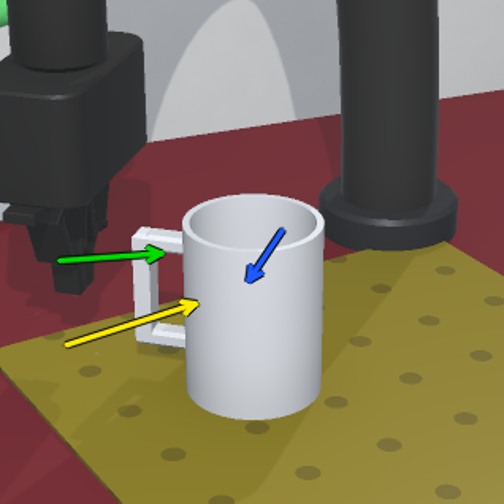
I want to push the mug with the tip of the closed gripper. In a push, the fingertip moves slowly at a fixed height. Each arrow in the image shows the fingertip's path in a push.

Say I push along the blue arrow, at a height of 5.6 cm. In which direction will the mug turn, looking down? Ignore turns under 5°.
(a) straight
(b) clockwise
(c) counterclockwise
a
